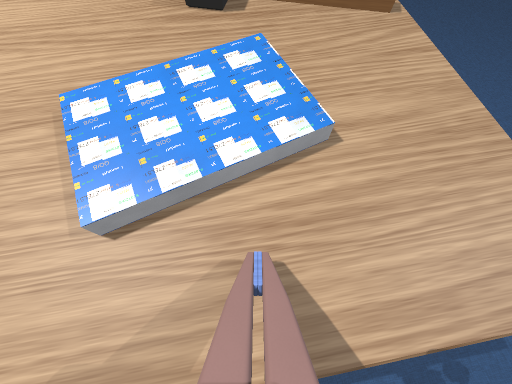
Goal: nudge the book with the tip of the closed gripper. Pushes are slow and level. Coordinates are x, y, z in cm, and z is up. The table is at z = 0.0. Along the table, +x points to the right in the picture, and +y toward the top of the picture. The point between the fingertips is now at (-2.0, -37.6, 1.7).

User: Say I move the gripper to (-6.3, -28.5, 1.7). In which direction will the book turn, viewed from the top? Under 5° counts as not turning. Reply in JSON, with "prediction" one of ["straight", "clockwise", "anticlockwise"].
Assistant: {"prediction": "straight"}

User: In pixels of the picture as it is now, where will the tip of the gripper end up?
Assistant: (207, 146)

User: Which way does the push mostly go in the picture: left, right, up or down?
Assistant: up

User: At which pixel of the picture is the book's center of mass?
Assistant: (194, 117)

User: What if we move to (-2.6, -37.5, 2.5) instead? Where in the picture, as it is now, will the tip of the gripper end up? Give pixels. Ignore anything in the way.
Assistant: (250, 252)

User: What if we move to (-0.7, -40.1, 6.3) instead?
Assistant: (287, 294)
